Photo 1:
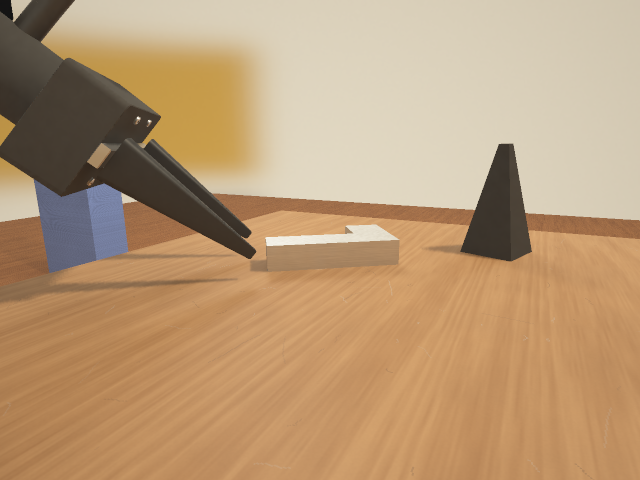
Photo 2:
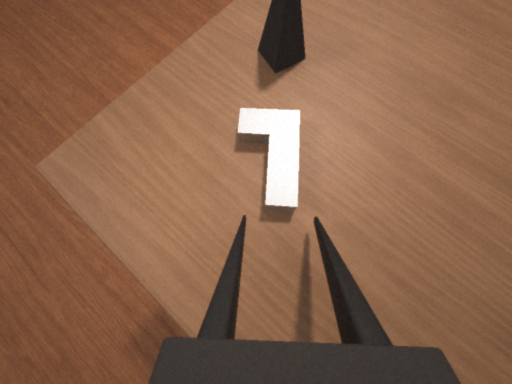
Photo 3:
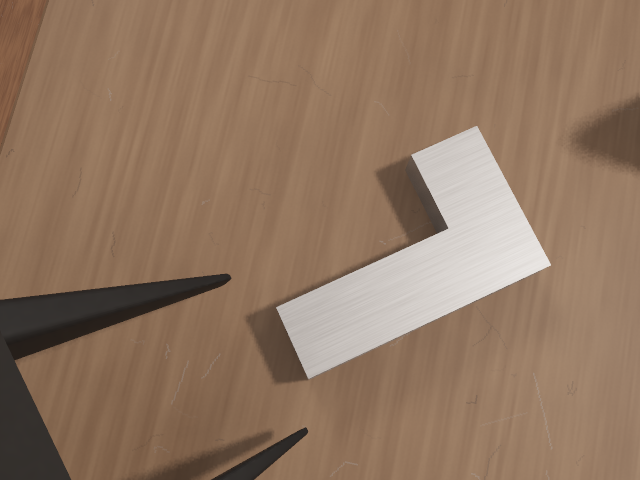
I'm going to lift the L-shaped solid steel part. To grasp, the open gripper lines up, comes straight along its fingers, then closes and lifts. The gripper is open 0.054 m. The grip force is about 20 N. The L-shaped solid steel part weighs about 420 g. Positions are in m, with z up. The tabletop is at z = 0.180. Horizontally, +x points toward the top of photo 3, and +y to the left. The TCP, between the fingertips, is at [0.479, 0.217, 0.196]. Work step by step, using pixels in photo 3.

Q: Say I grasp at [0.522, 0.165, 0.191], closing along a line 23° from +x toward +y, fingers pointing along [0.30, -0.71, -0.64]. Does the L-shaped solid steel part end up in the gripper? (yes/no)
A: Open fingertips: [384, 163] and [448, 303]
Their height above the table: 0.011 m
Way in: a finger hits the L-shaped solid steel part at [419, 315].
Answer: no
